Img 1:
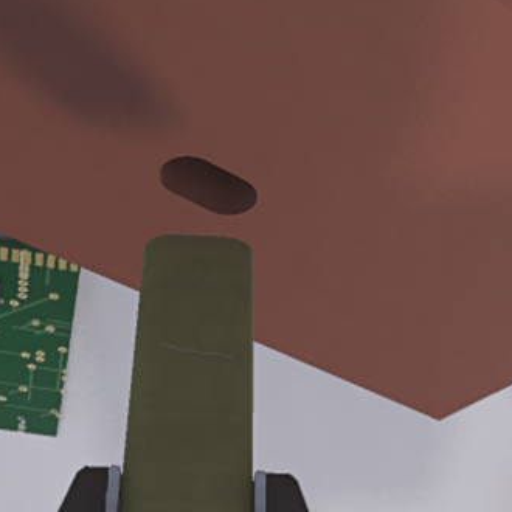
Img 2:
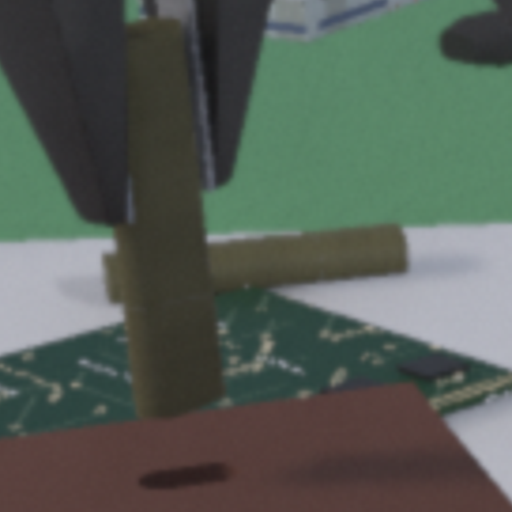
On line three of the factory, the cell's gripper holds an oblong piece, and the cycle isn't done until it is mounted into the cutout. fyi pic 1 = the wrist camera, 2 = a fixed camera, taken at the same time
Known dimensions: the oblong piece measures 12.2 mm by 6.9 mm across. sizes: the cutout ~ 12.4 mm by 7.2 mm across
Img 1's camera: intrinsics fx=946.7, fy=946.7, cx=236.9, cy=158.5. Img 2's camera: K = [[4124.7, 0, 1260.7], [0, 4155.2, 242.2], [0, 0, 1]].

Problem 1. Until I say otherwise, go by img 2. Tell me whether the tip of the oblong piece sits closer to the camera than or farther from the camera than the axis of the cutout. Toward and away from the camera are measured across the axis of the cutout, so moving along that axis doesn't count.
Farther
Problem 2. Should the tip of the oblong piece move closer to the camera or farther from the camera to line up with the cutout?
Closer
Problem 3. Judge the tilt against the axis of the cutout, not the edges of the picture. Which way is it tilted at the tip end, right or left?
right
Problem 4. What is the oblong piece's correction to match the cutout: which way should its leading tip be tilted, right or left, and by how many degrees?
Left, 2 degrees
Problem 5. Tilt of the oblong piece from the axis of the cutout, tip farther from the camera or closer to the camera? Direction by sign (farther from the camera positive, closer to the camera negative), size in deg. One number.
0
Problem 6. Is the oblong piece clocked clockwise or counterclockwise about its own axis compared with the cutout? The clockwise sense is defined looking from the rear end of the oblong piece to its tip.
Counterclockwise
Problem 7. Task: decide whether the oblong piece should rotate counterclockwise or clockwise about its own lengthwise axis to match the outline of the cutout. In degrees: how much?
Clockwise, 32°
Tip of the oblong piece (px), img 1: (198, 254)
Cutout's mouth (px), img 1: (208, 186)
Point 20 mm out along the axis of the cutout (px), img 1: (195, 335)
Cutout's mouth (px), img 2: (189, 476)
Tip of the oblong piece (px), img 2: (181, 403)
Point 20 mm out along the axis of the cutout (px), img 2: (176, 320)
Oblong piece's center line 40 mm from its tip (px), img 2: (142, 86)
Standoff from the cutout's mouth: 9.1 mm
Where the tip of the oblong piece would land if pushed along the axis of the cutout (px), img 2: (186, 474)
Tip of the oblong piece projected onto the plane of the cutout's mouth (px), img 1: (204, 190)
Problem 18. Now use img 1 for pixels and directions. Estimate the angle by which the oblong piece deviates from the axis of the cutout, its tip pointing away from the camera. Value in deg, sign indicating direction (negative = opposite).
-1
